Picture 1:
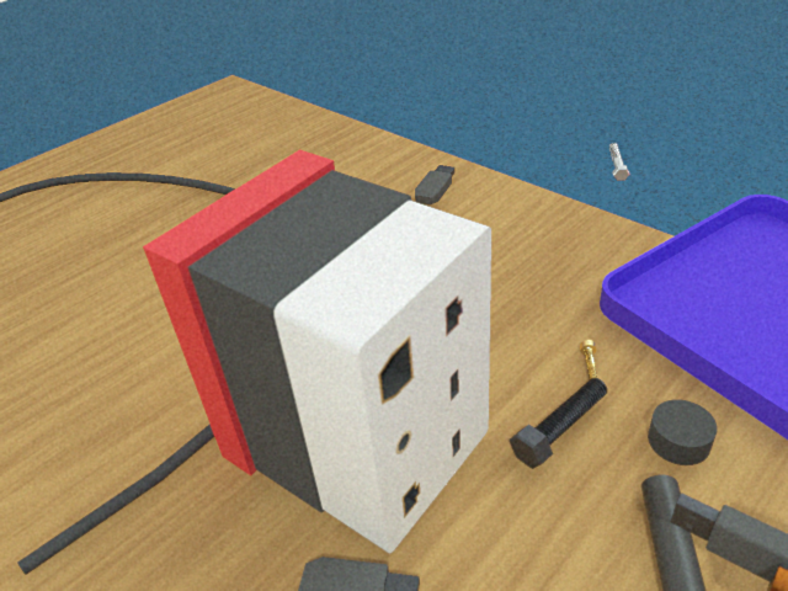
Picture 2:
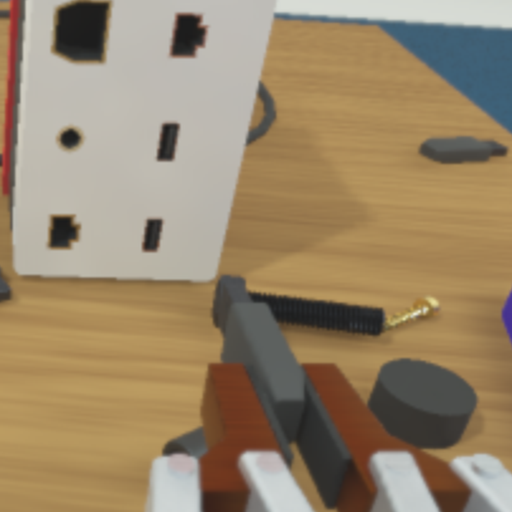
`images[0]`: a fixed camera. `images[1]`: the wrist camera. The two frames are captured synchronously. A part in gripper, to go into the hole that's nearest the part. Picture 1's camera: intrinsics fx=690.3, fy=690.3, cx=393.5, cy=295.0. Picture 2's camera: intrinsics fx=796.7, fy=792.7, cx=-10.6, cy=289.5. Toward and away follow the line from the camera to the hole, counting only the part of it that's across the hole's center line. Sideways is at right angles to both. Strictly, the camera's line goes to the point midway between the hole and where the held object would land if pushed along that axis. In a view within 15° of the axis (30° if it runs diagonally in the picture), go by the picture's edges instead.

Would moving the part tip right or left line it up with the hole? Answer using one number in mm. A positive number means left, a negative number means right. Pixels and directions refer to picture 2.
-4
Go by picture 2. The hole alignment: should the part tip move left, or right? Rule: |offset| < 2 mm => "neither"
right
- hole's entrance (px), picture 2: (167, 142)
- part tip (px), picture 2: (229, 303)
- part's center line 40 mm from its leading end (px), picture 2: (280, 411)
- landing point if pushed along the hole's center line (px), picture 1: (455, 399)
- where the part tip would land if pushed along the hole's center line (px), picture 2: (165, 166)
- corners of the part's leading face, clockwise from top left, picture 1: (681, 492), (675, 512), (669, 522), (676, 502)
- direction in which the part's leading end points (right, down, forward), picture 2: [0.00, -0.53, 0.85]
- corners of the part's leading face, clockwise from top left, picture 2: (224, 282), (242, 282), (234, 323), (216, 323)
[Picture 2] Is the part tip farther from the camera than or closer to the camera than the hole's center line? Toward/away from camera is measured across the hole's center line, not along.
farther
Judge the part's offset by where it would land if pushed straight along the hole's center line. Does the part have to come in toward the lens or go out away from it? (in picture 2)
in
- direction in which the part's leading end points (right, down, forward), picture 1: [-0.80, -0.34, 0.50]
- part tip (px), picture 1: (675, 507)
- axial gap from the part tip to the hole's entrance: 84 mm
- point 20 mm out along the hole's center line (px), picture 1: (501, 407)
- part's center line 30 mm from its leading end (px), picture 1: (776, 557)
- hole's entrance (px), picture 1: (454, 384)
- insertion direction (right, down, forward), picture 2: [0.00, -0.53, 0.85]
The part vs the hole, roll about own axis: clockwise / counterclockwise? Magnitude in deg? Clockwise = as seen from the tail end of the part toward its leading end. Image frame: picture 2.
counterclockwise, 2°
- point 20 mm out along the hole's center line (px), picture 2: (180, 166)
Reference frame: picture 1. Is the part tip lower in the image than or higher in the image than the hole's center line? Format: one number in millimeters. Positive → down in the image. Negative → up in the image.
+5
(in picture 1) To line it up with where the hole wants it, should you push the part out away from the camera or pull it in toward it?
Pull in
